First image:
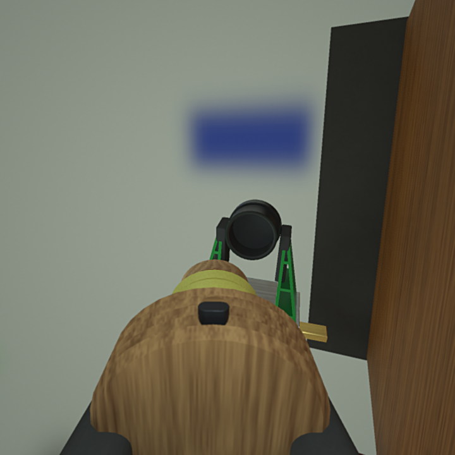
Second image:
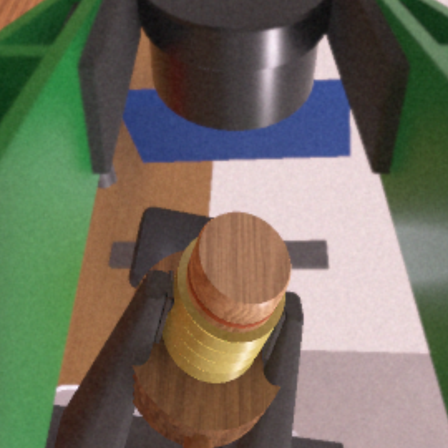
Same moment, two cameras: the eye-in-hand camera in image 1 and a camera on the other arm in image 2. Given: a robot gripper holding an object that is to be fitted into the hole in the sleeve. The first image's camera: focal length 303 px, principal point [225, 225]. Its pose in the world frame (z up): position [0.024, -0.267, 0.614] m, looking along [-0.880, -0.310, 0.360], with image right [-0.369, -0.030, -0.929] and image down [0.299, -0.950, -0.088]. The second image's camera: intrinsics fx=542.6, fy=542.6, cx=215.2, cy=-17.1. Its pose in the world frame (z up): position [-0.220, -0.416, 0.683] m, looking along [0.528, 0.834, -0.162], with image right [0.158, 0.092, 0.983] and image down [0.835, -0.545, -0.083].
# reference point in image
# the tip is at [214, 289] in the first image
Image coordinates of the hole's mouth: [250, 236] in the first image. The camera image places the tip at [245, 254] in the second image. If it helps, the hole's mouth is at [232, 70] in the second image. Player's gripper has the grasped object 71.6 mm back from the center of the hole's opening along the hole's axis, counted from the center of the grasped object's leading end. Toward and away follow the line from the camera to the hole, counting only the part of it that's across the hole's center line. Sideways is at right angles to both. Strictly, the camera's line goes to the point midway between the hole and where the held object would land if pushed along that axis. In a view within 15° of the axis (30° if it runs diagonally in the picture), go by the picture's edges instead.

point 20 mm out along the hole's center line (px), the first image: [245, 248]
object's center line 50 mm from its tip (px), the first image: [212, 395]
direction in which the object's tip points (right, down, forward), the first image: [-0.02, -0.33, 0.94]
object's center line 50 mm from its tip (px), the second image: [204, 337]
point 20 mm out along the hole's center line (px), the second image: [231, 136]
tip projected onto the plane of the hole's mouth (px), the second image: [254, 62]
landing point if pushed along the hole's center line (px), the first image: [243, 231]

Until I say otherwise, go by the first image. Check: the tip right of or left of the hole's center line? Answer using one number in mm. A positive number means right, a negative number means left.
-5

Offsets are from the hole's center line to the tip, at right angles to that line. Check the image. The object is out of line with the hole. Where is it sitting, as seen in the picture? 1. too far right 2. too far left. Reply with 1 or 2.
2

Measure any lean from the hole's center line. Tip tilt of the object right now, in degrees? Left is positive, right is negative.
+13°

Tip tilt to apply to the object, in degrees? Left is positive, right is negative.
-13°

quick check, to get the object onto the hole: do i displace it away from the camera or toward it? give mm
away from the camera, 1 mm

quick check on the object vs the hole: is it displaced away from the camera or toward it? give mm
toward the camera, 1 mm
